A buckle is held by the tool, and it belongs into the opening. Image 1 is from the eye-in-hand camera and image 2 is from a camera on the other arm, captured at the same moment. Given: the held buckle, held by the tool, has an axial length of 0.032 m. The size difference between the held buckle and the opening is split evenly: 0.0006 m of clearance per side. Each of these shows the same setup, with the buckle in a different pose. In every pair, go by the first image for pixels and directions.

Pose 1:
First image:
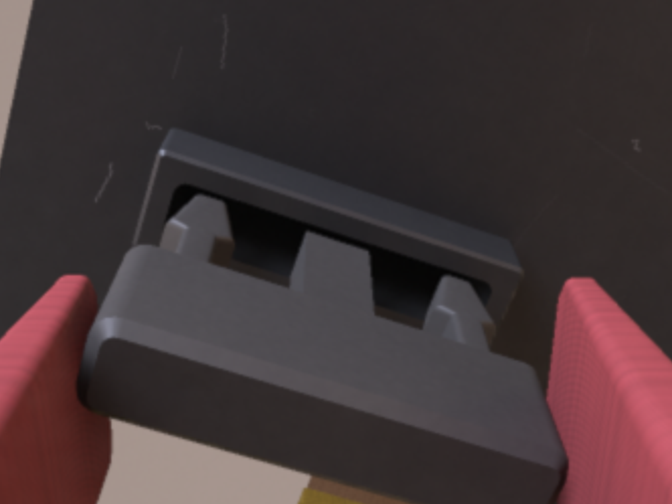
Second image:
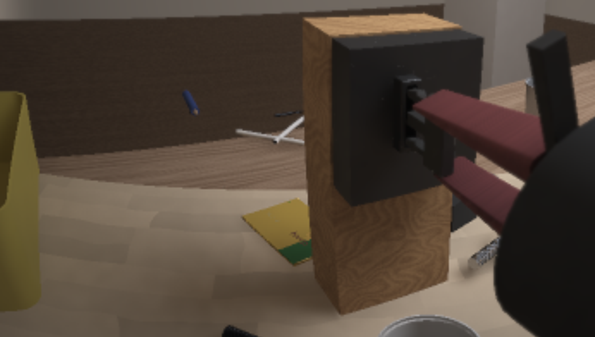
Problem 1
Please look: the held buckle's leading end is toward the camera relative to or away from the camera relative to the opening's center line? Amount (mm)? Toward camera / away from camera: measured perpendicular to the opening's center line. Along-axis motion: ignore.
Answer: 0.0 mm
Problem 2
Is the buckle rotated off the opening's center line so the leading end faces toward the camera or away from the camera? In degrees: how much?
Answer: 0°
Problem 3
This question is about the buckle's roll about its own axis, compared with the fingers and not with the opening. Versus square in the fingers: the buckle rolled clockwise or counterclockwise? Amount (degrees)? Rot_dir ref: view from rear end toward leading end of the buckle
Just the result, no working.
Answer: 19° clockwise
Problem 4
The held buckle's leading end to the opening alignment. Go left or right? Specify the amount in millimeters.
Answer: 0.1 mm right
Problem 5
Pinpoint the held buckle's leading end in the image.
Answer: [329, 261]
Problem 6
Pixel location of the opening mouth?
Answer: [330, 261]
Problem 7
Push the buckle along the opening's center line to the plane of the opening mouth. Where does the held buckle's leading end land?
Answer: [329, 261]

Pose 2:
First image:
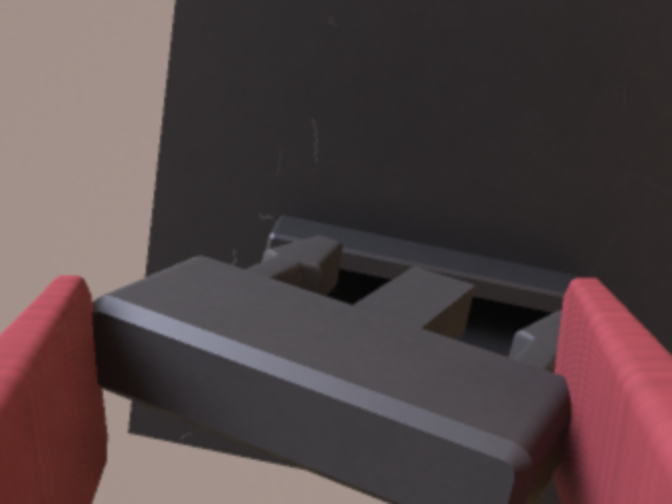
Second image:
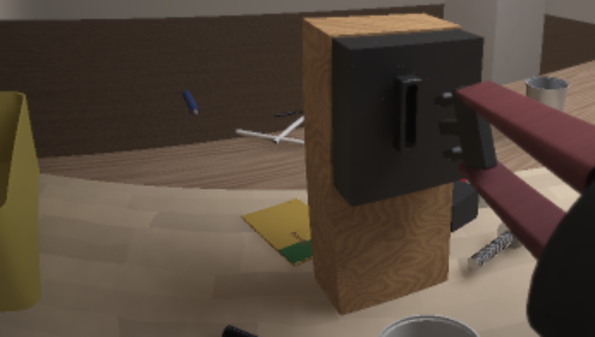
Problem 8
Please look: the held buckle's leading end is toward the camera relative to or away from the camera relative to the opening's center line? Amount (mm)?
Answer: 7.6 mm toward
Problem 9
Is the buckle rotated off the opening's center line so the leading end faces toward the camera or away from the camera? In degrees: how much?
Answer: 3° away
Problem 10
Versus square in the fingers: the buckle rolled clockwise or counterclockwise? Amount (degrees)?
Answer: 10° clockwise
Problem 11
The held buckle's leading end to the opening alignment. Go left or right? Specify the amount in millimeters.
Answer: 2.0 mm left
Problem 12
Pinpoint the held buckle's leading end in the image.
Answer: [440, 298]
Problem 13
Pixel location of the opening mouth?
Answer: [421, 310]
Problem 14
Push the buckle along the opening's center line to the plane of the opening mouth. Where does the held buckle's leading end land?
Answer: [441, 248]

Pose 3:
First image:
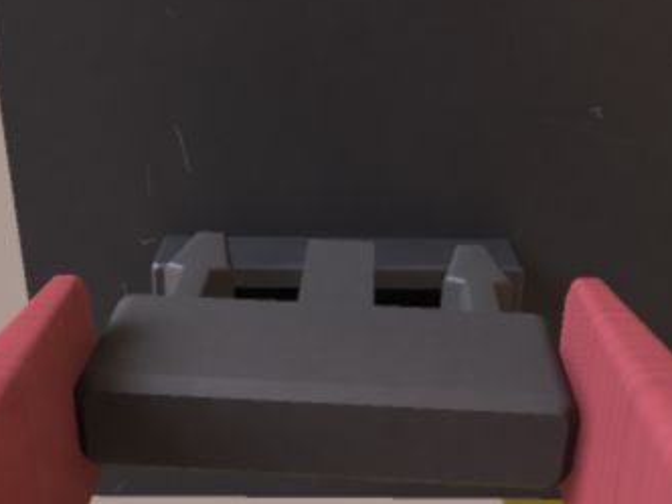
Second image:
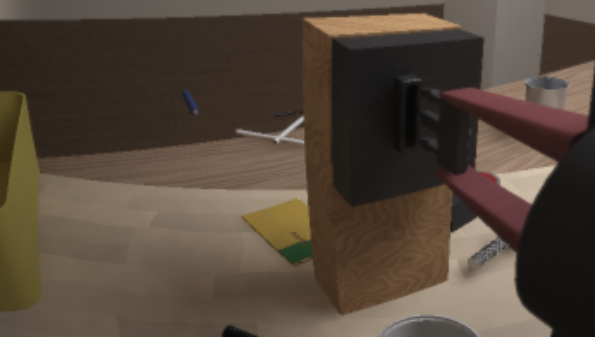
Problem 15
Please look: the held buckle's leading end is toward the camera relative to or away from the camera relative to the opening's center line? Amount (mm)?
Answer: 6.5 mm toward
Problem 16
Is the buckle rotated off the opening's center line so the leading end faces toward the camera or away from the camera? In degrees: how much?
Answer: 0°
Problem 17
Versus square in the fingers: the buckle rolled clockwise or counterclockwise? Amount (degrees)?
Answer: 2° clockwise
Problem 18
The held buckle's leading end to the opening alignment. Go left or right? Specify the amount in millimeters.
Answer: 0.3 mm left
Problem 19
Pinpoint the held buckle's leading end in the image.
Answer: [340, 262]
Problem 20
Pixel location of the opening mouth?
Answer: [337, 314]
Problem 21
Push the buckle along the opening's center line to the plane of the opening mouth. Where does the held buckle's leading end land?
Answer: [340, 255]

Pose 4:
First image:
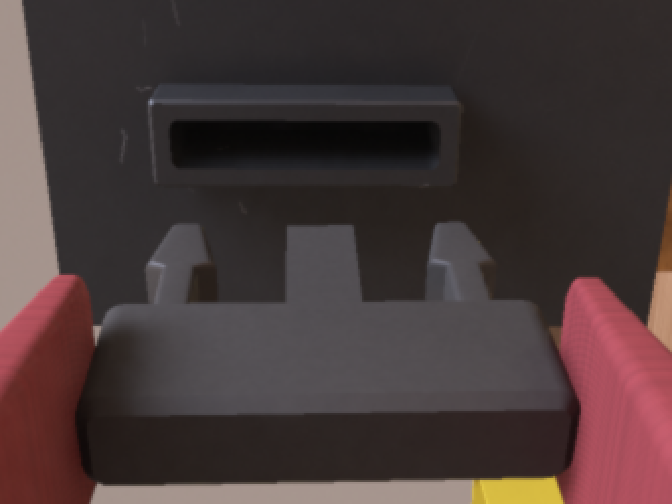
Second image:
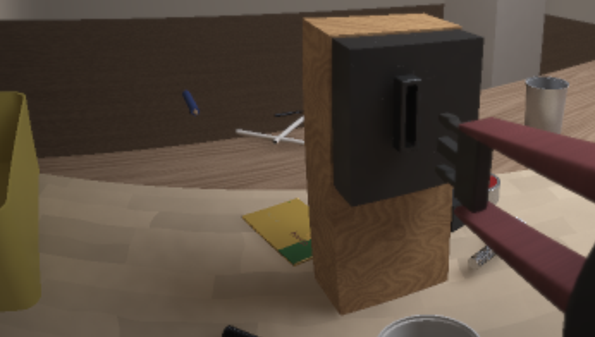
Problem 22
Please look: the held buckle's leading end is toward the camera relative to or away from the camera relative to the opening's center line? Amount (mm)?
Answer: 1.2 mm away
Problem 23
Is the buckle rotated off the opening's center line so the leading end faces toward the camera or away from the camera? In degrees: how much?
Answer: 3° toward
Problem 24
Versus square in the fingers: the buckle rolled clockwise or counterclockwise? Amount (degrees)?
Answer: 0°
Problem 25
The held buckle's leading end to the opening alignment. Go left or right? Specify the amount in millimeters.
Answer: 1.9 mm left
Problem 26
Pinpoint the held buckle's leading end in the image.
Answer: [320, 246]
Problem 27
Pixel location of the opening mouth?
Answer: [305, 145]
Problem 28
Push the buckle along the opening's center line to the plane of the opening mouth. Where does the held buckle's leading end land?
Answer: [320, 155]

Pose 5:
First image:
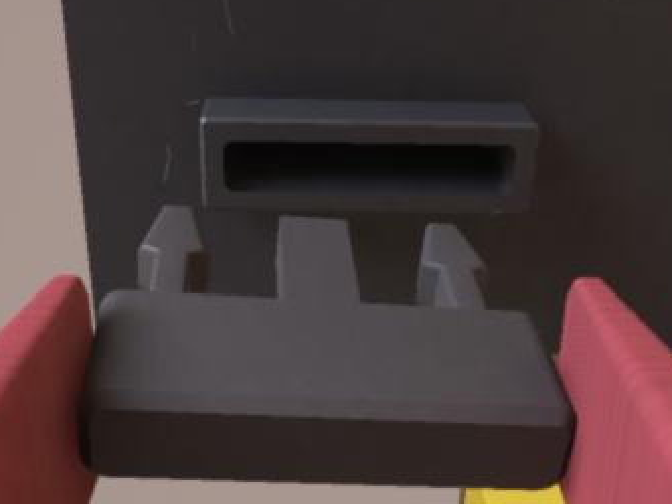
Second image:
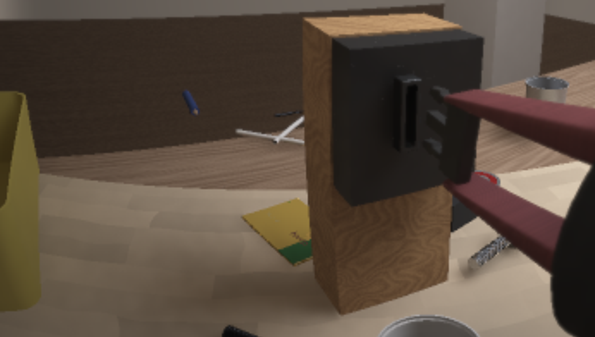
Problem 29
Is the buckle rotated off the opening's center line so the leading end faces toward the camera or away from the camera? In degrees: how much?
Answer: 4° toward
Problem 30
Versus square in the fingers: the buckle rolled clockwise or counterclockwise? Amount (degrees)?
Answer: 6° clockwise
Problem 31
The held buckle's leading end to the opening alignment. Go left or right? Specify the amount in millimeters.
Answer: 6.8 mm right
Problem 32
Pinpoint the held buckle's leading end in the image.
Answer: [310, 238]
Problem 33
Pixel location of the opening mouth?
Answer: [369, 168]
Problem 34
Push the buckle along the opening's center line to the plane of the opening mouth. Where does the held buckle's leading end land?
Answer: [309, 172]
